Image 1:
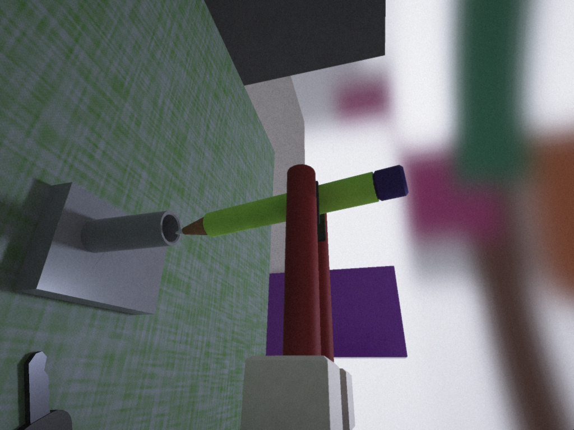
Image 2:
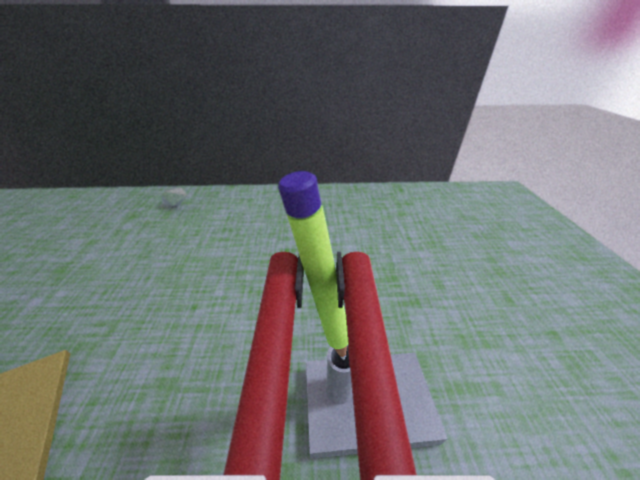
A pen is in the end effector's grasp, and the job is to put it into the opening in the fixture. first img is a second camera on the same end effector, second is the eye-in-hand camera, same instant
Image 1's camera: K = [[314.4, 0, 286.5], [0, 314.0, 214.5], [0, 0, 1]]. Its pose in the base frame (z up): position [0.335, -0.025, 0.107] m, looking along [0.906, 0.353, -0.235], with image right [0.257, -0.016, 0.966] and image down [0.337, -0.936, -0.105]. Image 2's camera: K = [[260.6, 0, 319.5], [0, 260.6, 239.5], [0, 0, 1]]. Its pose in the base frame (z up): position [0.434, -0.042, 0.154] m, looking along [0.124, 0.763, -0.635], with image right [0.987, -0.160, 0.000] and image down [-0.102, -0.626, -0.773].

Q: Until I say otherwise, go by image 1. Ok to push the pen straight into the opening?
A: No. Swing the pen's rear end 6 deg toward the bottom of the picture and 9 deg away from the viewer, pivoting on its leading end. Shift the pen 2 mm toward the top of the picture and 1 mm away from the viewer. Then guide it straight in.
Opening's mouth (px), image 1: (171, 228)
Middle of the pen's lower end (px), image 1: (176, 232)
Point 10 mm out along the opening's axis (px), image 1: (190, 225)
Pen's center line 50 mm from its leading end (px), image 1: (272, 210)
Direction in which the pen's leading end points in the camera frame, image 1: [-0.90, 0.20, 0.38]
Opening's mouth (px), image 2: (342, 356)
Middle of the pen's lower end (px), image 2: (343, 358)
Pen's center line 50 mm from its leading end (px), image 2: (327, 296)
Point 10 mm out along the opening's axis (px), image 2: (344, 346)
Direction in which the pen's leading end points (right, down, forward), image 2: [0.19, 0.77, 0.62]
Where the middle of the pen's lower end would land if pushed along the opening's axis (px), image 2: (343, 361)
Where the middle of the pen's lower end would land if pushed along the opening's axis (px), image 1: (170, 233)
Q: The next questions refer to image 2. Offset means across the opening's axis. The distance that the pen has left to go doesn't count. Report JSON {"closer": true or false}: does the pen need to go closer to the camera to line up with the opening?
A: {"closer": false}
